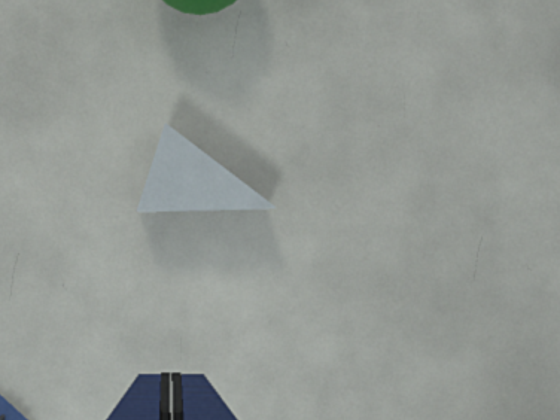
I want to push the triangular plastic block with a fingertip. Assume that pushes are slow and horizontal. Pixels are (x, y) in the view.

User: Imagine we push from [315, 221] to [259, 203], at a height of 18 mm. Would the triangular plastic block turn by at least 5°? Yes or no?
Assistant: No
